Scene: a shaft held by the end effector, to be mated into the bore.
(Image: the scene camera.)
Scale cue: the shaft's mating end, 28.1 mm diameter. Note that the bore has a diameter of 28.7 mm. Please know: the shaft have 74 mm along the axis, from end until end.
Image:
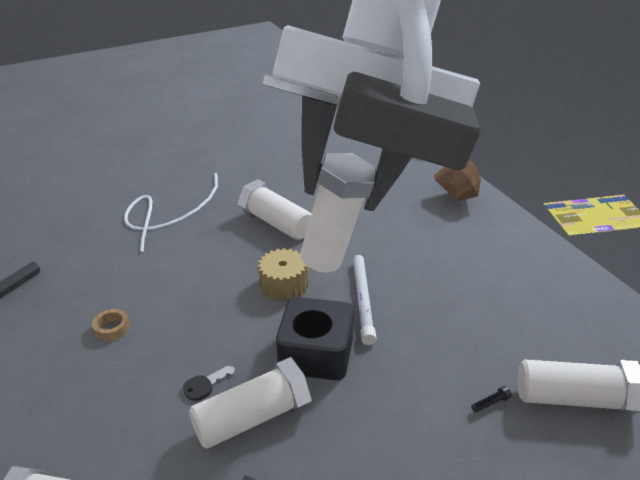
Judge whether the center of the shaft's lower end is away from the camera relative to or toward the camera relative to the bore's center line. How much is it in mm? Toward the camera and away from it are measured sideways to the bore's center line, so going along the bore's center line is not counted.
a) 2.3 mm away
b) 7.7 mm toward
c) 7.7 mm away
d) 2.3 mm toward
a
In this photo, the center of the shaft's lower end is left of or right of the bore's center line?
right
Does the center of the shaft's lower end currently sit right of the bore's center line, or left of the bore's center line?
right
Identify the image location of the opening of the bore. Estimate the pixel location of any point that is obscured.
(312, 323)
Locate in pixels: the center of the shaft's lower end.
(320, 260)
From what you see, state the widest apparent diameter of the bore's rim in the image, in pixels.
40
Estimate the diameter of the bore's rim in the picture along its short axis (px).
28
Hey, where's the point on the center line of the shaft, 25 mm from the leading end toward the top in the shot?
(329, 230)
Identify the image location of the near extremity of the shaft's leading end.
(320, 272)
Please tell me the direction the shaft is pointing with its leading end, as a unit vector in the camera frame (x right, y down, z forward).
[-0.24, 0.77, 0.60]
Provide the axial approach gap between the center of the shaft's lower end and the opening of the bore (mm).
56.3
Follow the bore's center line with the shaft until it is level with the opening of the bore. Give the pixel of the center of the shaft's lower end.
(321, 321)
